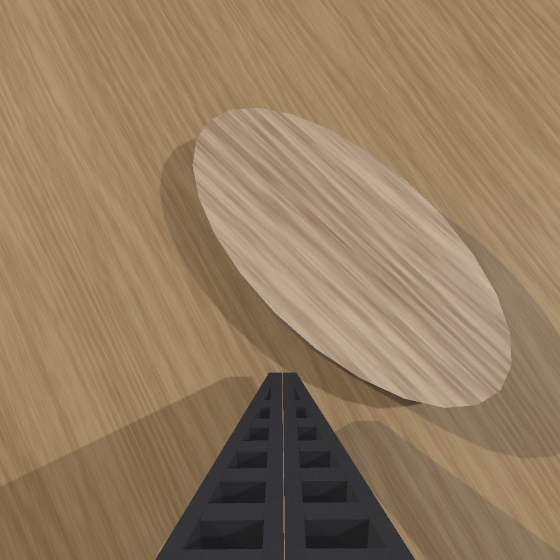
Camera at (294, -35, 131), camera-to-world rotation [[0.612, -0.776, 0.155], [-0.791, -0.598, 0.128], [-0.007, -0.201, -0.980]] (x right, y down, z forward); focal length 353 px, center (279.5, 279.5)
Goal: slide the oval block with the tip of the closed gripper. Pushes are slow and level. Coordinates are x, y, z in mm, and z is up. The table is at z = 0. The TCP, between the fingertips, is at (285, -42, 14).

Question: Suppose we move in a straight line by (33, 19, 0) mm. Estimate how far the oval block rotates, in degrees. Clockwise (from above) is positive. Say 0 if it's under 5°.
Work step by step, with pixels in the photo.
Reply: The push goes from (282, 388) to (298, 273).
In the photo, it goes mostly up.
The center of mass is at (338, 251). Projected to the push's height, it's at (340, 247).
The push's line passes left of the center of mass.
Pushing up, left of the center of mass, turns it clockwise.
Answer: 13
